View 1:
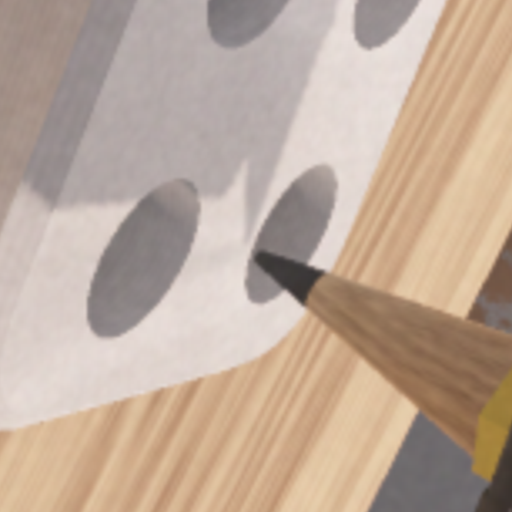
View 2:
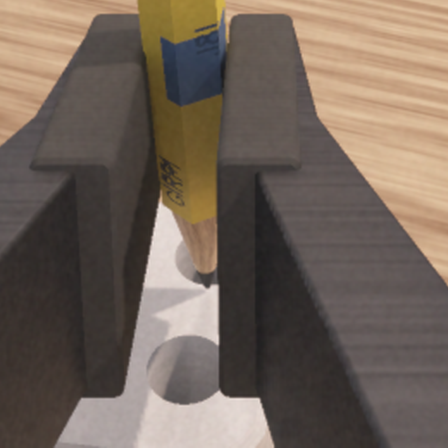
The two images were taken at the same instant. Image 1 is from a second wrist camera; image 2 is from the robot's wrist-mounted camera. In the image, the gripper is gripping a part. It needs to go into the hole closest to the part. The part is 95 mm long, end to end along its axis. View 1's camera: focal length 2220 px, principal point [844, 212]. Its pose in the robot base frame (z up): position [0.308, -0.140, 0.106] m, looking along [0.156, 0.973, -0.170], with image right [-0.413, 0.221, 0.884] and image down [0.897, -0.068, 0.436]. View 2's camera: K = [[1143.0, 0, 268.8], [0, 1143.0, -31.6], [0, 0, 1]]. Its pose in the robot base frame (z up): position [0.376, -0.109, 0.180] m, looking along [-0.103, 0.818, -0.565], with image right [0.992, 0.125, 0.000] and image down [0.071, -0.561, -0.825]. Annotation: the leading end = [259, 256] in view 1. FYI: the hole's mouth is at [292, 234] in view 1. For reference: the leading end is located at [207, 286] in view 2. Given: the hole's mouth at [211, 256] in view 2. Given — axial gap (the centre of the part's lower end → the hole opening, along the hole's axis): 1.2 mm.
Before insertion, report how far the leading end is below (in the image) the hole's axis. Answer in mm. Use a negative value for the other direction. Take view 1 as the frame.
2.5
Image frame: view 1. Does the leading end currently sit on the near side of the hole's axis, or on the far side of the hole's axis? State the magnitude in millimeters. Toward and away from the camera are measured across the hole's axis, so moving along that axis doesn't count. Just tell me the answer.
6.4 mm to the near side
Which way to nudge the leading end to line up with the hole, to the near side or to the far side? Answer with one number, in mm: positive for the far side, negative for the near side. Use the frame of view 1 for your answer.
6.4
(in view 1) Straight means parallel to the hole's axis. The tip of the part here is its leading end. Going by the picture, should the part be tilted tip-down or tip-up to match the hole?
tip-down
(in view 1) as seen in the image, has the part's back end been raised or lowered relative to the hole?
it's been lowered.
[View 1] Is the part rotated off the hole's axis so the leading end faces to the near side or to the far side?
Far side
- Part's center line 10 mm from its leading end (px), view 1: [370, 321]
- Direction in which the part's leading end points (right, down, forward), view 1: [-0.85, -0.44, 0.29]
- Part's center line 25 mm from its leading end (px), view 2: [198, 181]
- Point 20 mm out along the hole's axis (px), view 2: [207, 162]
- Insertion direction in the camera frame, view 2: [0.00, 0.82, 0.57]
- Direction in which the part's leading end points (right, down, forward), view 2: [0.01, 0.75, 0.66]
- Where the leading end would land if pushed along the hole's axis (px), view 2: [207, 291]
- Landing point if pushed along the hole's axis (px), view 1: [244, 248]
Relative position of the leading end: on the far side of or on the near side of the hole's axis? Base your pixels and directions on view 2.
Near side
